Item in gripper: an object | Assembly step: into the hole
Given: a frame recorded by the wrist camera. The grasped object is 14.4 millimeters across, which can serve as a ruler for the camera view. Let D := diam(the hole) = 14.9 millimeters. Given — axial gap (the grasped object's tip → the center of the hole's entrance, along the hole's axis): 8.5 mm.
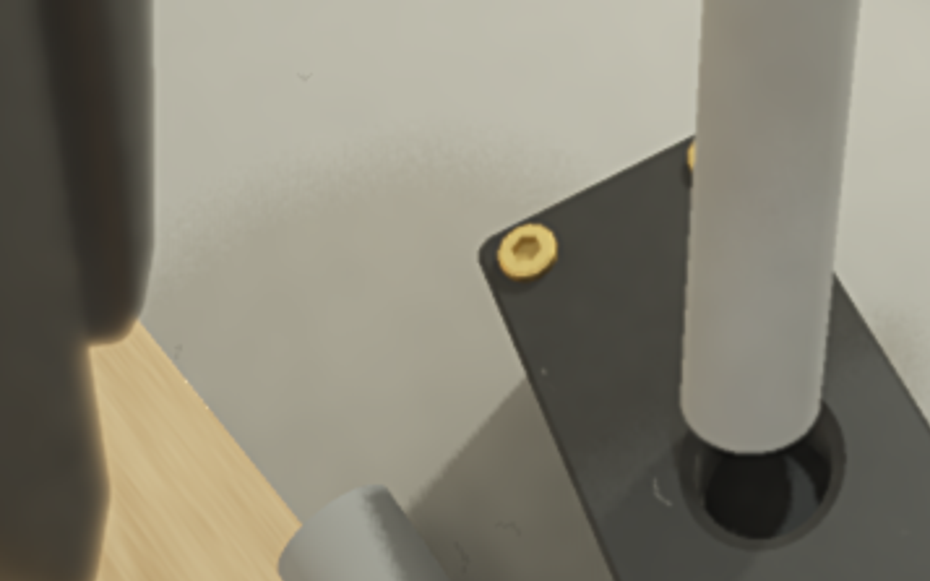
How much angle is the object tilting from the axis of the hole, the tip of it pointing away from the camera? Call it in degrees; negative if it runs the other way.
-23

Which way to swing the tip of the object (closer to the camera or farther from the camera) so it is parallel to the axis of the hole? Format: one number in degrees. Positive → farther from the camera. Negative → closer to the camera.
+23

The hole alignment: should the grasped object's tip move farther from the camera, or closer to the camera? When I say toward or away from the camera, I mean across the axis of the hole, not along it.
Closer

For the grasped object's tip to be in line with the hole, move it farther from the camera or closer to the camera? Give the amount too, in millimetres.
3.4 mm closer

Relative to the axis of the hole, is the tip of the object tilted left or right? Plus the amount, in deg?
11° left

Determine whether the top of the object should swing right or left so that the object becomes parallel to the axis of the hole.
Left
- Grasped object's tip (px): (750,397)
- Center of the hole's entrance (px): (762,460)
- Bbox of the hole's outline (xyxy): [693, 391, 831, 534]
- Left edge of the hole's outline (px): (693,478)
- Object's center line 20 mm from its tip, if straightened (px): (734,312)
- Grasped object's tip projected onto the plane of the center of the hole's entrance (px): (756,428)
